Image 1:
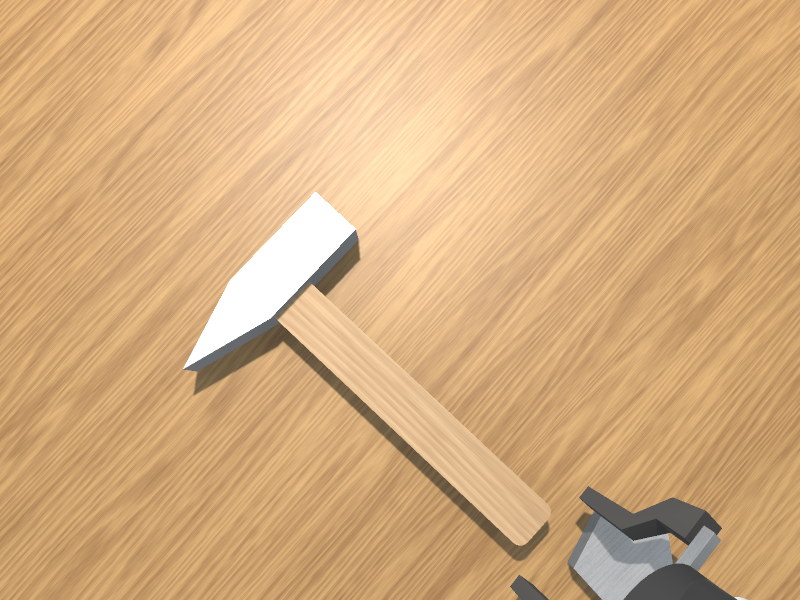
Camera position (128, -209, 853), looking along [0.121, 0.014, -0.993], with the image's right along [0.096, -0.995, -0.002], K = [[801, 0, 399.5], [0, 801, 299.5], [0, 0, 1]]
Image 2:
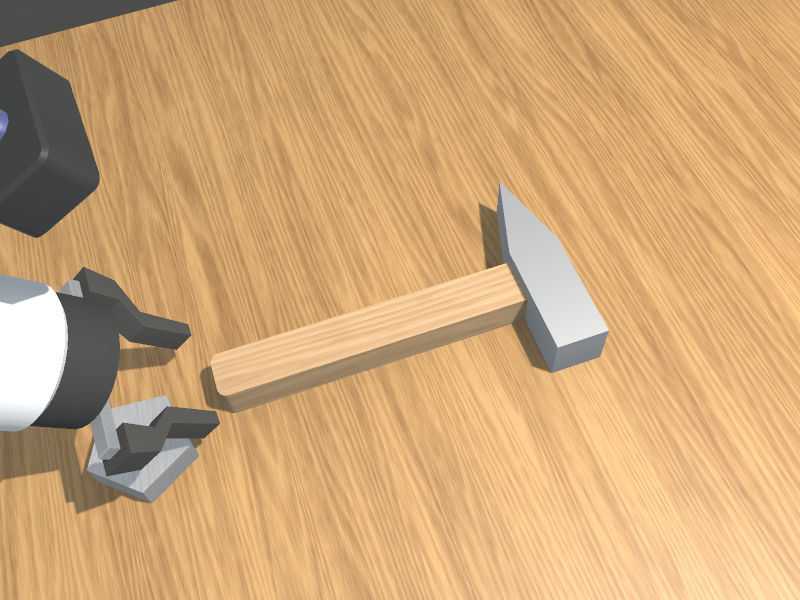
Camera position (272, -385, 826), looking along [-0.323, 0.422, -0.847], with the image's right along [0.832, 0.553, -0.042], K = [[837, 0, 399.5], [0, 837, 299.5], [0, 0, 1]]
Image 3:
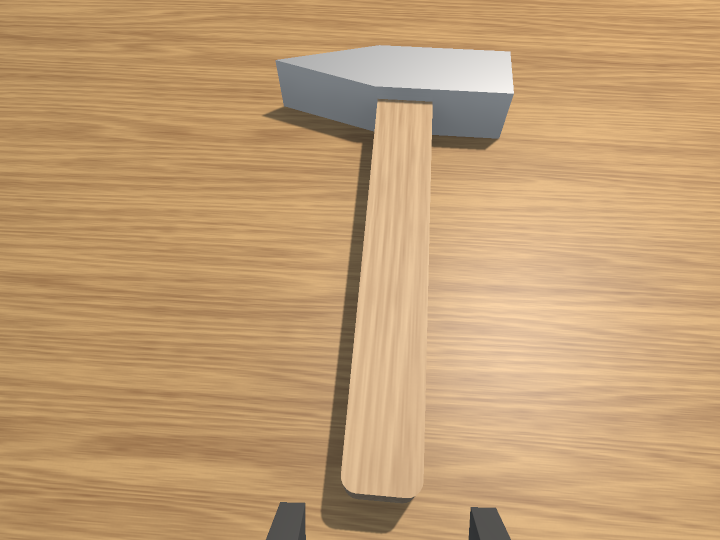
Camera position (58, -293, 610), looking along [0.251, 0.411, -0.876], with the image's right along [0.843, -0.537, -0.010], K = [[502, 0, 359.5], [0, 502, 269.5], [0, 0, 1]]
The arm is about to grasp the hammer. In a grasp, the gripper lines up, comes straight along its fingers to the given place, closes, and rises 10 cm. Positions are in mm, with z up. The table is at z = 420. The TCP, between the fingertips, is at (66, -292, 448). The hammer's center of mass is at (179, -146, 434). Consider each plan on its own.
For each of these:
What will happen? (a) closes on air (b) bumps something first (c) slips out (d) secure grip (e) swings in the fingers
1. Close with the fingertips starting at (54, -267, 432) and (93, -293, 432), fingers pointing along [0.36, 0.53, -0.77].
e
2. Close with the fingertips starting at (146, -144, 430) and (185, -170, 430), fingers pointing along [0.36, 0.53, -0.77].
d
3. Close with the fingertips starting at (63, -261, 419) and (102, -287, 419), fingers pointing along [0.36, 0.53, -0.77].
b
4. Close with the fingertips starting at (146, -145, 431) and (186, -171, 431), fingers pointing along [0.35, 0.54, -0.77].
d
